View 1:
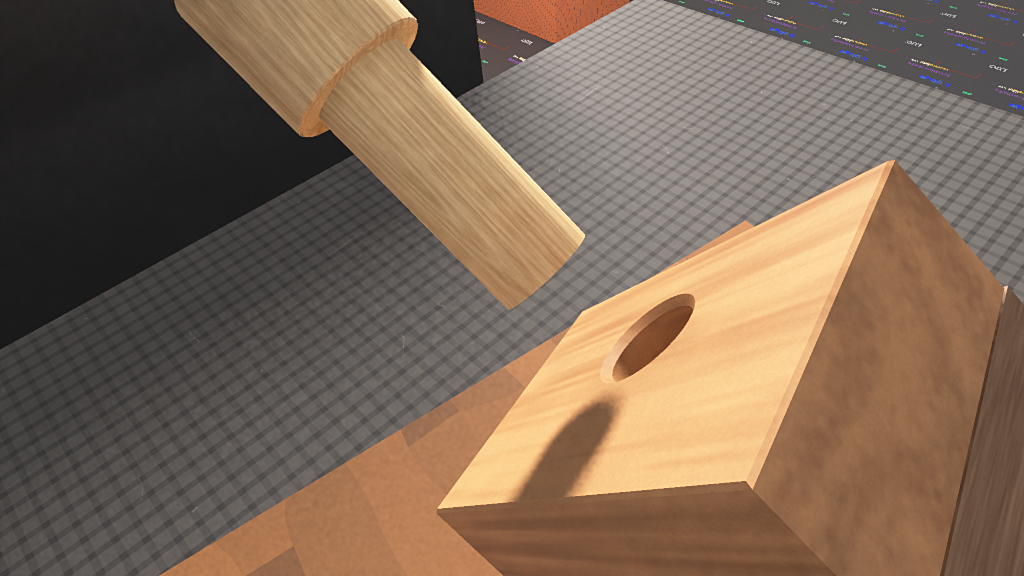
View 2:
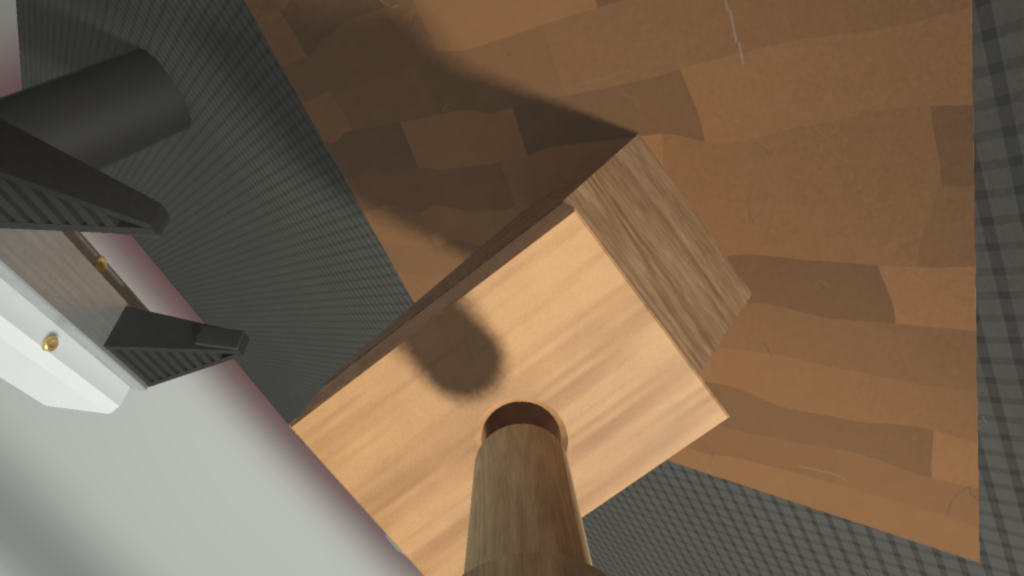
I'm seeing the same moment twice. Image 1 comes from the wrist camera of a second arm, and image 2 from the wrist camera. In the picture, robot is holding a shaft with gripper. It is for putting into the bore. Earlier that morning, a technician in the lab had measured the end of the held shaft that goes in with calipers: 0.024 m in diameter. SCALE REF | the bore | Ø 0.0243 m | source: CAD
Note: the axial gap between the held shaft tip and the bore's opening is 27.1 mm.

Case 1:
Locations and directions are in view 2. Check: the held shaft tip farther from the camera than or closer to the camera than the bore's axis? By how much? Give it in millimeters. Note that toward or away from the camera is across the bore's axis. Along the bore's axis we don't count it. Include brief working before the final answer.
View 2: tip at (521, 468), bore at (521, 441)
View 1: tip at (545, 271), bore at (646, 337)
Let g be the gap along the axis, d the offset away from view 2's camera, and s the offset to the right in view 2
s ≈ 0.0 mm
In view 2 it looks 6.4 mm out along the axis: 0.44 g + 0.9 d = 6.4
In view 1 it looks 25.6 mm out along the axis: 0.95 g + 0.01 d + 0.32 s = 25.6
Solving: g = 27.0 mm, d = -6.1 mm
So: 6.1 mm closer

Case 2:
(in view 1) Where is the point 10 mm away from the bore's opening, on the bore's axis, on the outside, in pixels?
(616, 306)

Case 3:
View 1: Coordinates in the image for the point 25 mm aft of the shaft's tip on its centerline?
(467, 190)

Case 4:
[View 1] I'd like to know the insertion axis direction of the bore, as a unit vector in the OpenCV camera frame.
[0.70, 0.71, 0.13]

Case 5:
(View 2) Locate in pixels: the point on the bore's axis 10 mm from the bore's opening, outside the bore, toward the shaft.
(521, 457)

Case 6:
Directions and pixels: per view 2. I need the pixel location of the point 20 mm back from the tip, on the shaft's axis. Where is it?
(524, 513)

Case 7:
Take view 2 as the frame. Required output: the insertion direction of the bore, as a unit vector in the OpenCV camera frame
[0.00, -0.19, 0.98]

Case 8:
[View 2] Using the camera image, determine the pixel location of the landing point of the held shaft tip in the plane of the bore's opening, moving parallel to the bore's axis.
(520, 423)

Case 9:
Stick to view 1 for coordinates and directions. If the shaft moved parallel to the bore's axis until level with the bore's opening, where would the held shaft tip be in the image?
(627, 355)

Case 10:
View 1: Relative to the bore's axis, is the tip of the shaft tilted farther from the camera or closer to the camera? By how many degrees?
1 degree closer

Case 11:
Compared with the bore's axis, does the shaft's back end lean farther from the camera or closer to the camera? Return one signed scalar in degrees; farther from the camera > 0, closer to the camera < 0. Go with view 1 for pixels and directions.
1
